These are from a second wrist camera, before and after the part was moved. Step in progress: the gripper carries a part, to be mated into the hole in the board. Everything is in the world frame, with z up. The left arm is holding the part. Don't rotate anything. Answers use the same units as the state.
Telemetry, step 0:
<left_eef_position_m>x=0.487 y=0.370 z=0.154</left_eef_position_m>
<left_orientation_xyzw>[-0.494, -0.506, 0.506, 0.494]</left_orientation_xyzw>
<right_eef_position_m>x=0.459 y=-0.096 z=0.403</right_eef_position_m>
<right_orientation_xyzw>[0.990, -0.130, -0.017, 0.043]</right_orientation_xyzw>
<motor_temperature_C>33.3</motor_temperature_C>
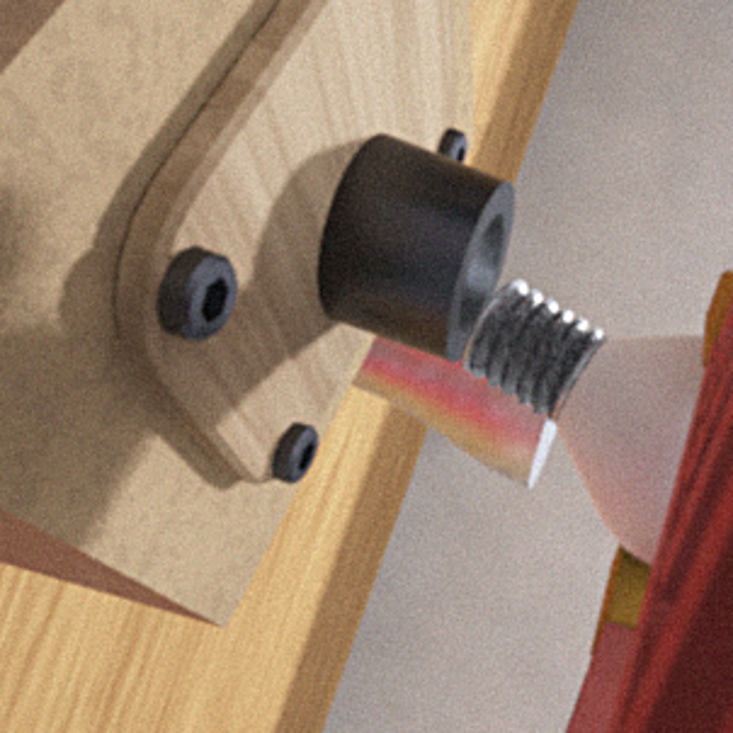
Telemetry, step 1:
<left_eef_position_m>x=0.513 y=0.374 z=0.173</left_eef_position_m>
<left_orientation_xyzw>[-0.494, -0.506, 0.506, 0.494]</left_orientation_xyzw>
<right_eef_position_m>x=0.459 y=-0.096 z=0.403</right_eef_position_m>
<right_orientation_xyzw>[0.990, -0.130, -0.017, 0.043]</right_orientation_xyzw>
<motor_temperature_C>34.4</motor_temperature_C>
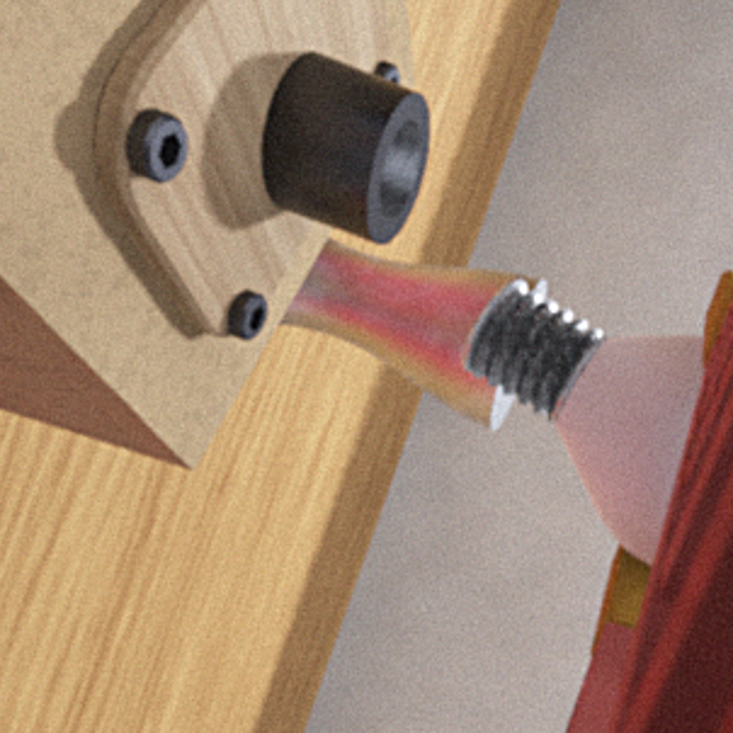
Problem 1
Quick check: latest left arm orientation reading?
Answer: [-0.494, -0.506, 0.506, 0.494]
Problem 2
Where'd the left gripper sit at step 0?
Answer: x=0.487 y=0.370 z=0.154
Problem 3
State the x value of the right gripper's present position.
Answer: 0.459
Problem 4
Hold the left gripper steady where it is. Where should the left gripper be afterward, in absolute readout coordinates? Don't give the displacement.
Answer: x=0.513 y=0.374 z=0.173
